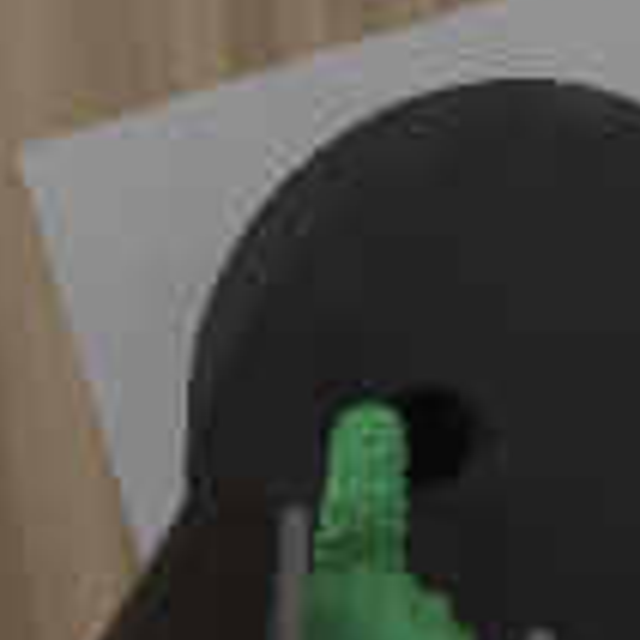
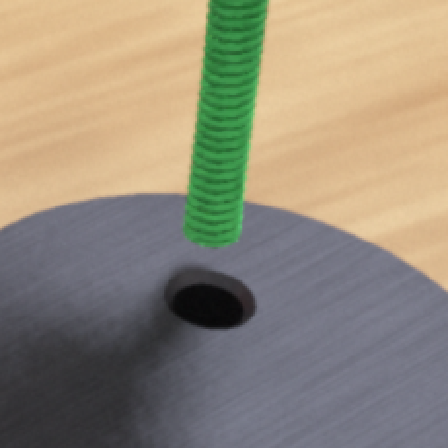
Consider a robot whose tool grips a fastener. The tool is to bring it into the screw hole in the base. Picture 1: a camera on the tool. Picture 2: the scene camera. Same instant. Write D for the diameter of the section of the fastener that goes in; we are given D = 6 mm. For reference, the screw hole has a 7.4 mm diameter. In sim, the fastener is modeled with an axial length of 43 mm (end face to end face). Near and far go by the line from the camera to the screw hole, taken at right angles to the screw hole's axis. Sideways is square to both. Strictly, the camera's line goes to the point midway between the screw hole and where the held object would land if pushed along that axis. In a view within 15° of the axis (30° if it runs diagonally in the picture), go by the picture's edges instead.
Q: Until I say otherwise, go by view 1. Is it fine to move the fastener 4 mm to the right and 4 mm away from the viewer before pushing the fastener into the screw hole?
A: No. Tilt the fastener's back end 7° to the right, pivoting on its tip. Then make that move, and guide it straight in.
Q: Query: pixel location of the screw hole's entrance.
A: (428, 444)
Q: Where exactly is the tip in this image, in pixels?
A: (370, 441)
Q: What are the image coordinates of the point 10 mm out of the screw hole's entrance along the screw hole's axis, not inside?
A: (446, 490)
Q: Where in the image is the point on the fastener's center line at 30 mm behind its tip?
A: (357, 622)
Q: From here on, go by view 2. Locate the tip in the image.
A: (211, 233)
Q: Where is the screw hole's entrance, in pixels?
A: (210, 299)
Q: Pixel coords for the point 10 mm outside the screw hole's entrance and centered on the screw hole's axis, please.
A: (227, 227)
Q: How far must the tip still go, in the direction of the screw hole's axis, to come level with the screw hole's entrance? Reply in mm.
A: 5 mm
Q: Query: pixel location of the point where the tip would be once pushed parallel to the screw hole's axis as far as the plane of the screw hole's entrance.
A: (203, 266)
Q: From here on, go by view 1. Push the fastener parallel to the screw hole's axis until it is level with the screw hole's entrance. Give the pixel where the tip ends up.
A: (365, 421)
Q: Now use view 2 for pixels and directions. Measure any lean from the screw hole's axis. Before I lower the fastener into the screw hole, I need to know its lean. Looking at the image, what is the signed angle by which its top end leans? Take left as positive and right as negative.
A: 5°
